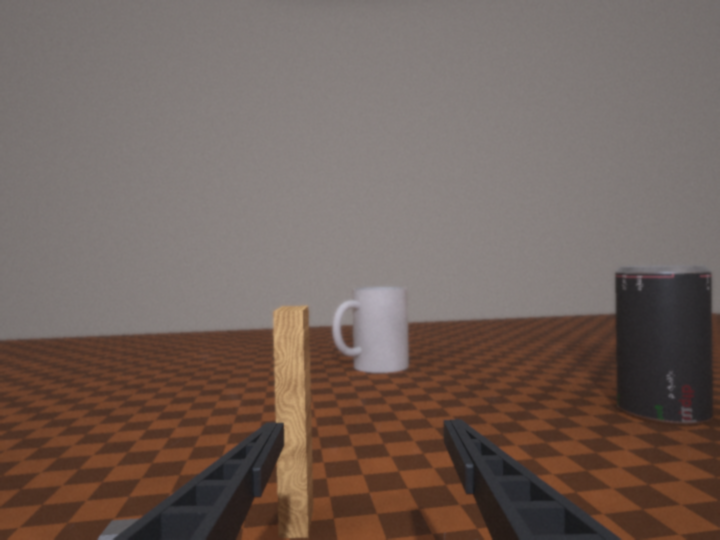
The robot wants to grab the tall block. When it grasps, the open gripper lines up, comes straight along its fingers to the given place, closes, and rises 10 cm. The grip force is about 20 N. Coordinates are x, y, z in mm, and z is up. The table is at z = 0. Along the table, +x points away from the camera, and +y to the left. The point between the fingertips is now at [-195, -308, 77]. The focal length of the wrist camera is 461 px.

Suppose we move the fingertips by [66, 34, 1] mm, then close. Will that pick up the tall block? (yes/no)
no
